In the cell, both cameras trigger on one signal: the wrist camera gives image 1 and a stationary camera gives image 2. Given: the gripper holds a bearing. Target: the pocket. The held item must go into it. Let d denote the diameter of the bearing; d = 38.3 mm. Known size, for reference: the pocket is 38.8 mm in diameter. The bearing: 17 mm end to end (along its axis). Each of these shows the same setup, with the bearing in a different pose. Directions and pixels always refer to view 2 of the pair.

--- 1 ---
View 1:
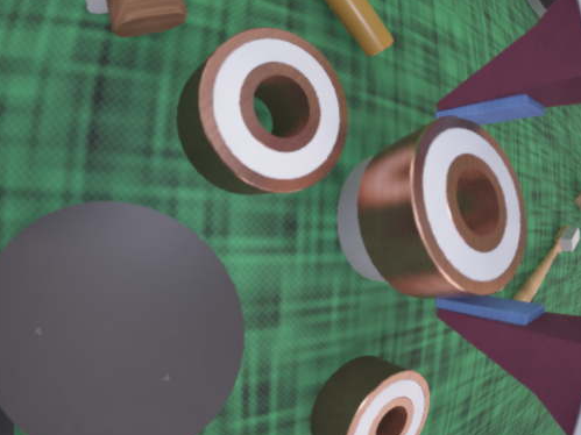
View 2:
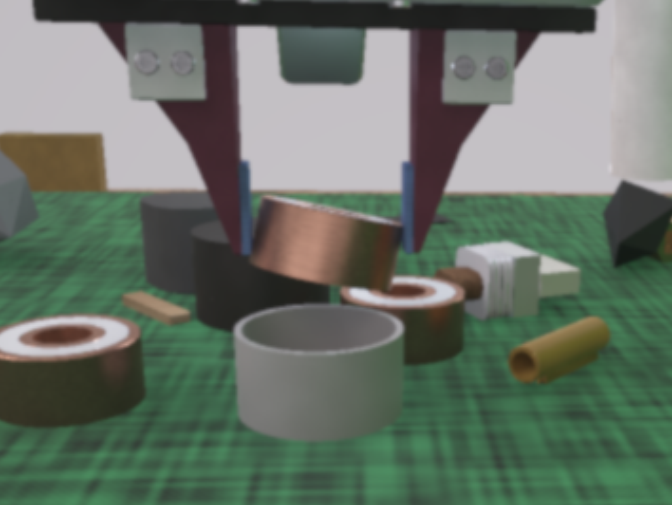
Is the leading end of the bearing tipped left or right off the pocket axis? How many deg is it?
left, 12°
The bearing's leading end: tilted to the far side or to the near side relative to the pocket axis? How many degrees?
near side, 8°
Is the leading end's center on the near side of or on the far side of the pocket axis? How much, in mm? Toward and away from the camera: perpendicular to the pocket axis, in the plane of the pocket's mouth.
far side, 19.2 mm
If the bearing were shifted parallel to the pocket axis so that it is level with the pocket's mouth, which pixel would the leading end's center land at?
x=321, y=306

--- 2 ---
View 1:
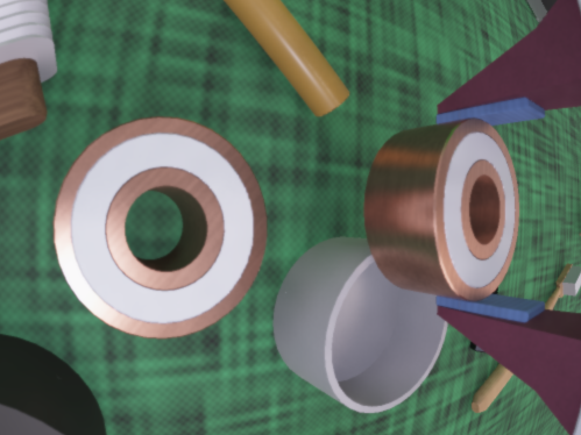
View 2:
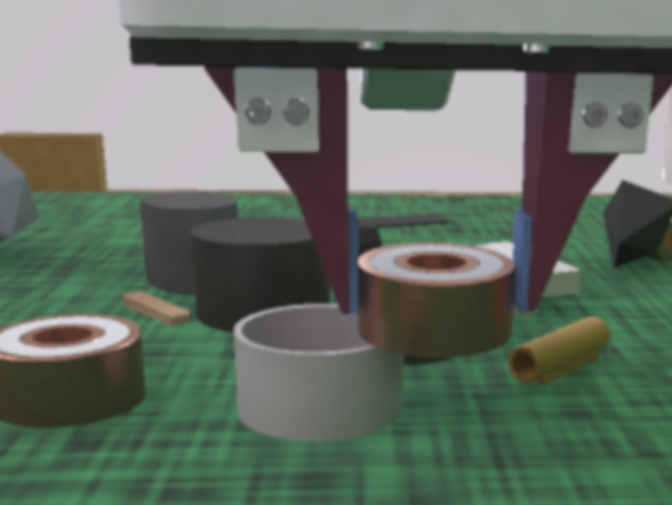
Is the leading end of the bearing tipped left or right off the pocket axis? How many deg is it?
0°
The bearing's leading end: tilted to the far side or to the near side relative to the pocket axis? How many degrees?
far side, 2°
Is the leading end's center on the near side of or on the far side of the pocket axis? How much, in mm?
near side, 4.7 mm
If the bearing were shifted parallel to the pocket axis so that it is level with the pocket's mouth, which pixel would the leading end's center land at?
x=434, y=333

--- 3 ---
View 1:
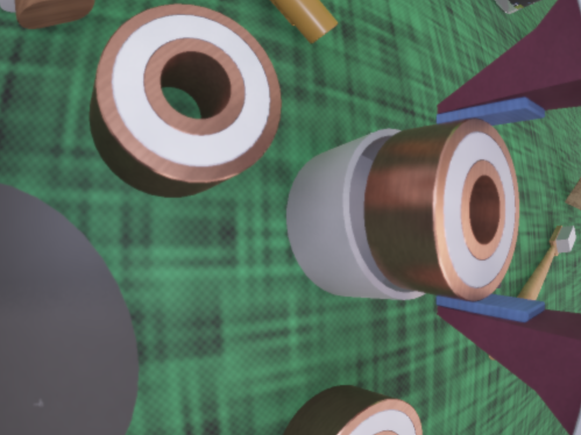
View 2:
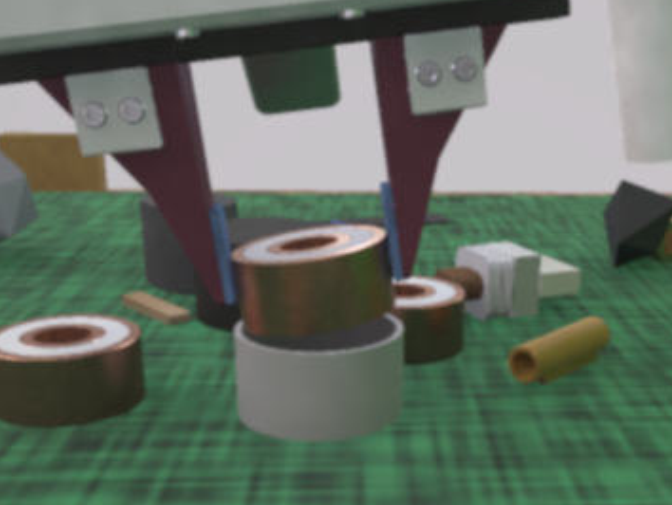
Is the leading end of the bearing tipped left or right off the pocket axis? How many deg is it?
right, 8°
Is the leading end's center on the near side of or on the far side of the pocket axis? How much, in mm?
near side, 0.1 mm
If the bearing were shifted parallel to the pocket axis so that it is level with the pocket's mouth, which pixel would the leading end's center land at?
x=320, y=327

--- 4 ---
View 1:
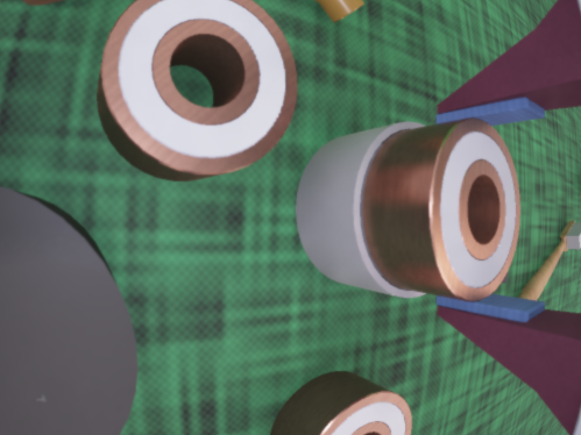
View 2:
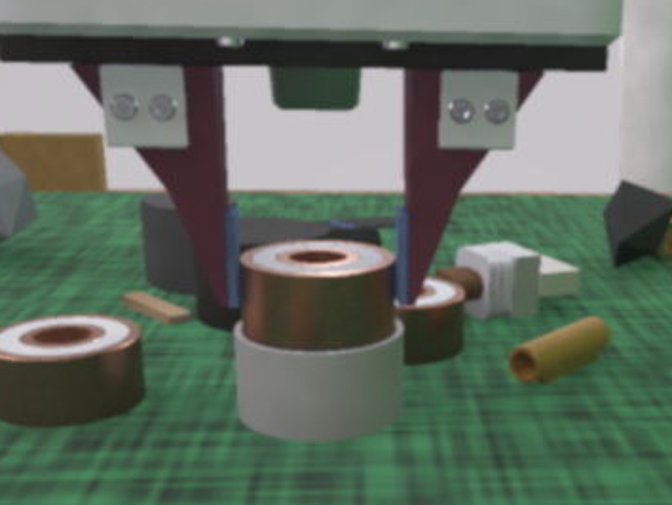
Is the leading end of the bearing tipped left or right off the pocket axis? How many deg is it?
0°
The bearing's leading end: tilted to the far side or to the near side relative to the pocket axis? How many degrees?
0°
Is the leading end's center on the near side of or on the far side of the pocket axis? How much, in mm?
0.0 mm
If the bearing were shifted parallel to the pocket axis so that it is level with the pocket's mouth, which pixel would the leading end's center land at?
x=319, y=327

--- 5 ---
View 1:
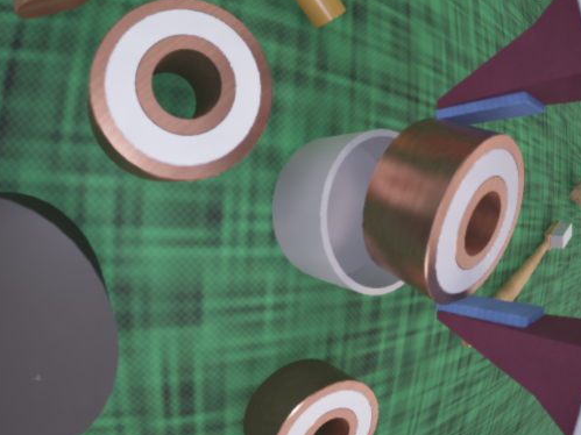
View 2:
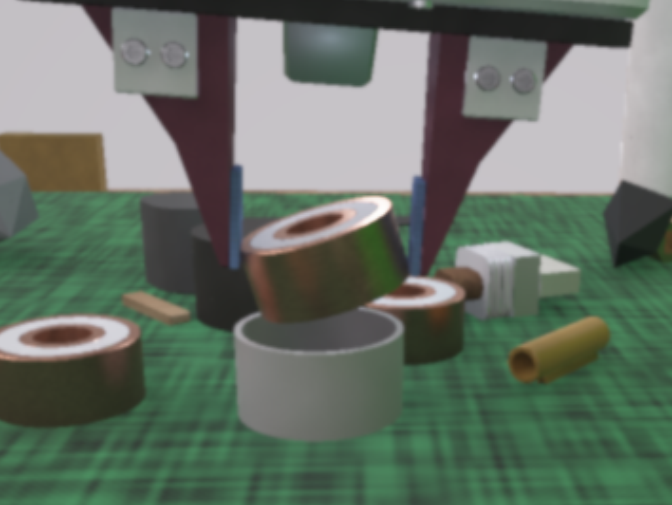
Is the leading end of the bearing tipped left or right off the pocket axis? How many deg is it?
right, 16°
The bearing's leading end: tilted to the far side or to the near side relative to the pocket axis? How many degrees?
far side, 2°
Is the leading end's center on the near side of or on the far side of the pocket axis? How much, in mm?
near side, 1.5 mm
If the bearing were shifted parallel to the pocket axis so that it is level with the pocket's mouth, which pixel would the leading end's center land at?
x=336, y=328

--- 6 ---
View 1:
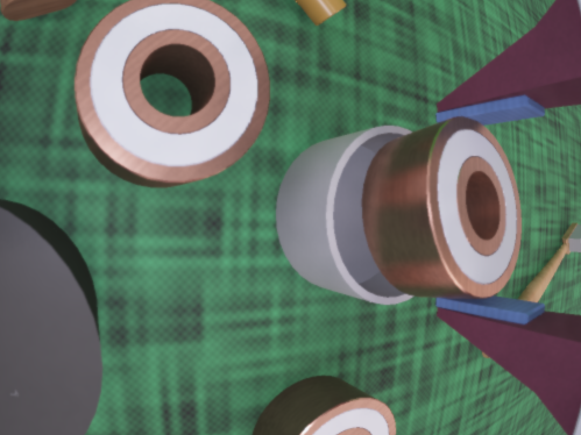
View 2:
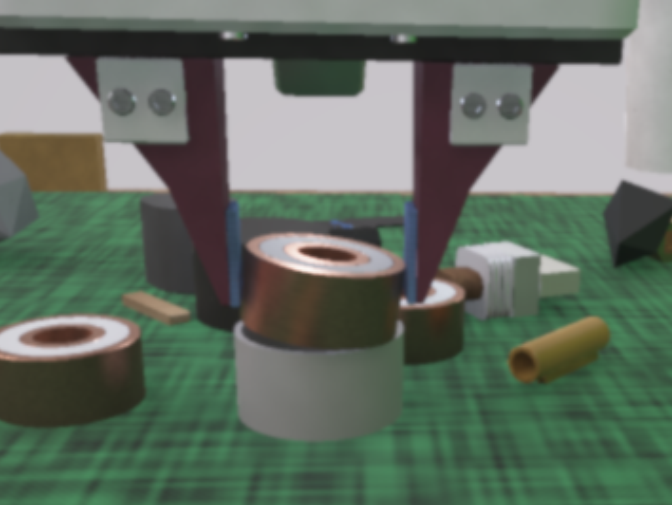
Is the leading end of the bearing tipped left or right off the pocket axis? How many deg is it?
left, 7°
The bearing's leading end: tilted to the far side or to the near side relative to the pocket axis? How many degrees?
far side, 1°
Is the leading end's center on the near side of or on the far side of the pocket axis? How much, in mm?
near side, 4.9 mm
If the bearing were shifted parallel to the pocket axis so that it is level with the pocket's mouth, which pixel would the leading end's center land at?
x=319, y=333
